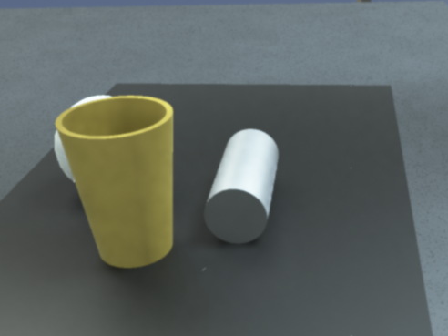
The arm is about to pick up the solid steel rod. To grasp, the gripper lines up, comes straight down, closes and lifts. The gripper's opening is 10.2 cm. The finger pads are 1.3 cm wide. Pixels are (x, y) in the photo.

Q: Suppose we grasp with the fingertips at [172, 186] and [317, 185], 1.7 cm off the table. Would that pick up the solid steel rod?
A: Yes
